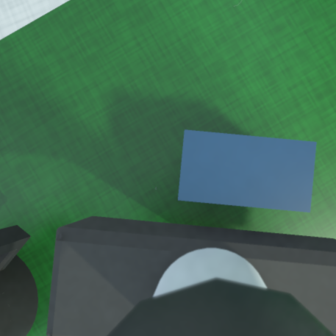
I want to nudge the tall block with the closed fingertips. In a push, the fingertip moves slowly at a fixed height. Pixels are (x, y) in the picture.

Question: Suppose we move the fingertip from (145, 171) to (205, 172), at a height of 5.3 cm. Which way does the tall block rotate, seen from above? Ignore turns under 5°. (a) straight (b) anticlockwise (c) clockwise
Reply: a
